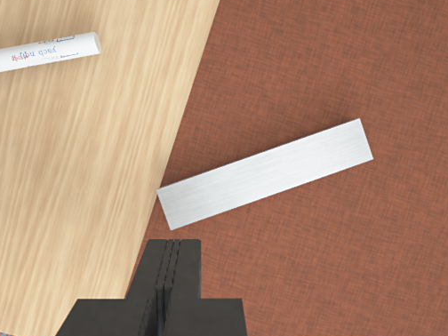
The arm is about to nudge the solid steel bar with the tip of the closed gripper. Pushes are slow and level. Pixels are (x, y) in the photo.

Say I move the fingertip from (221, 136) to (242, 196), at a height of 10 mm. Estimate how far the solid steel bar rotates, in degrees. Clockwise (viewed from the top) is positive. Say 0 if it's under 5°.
-26
